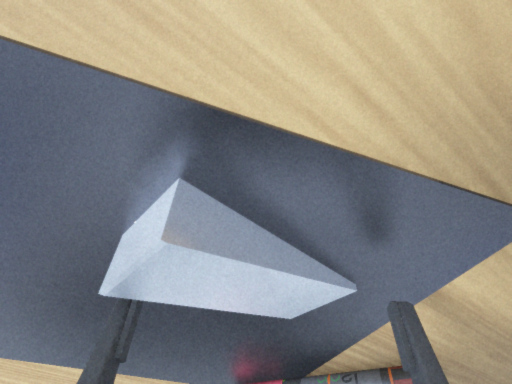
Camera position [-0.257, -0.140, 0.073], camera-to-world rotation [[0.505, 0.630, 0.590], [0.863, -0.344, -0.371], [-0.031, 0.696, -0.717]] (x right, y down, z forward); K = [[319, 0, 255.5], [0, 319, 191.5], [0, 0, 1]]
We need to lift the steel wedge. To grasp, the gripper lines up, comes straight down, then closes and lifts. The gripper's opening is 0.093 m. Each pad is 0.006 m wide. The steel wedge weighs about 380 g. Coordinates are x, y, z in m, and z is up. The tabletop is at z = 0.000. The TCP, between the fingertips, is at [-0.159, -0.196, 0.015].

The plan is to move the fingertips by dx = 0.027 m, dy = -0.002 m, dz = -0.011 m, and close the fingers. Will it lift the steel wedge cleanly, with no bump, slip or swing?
No

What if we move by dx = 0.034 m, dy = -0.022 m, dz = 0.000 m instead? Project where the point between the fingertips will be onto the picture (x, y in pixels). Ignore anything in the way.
[259, 342]

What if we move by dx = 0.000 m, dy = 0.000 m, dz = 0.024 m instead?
[262, 369]
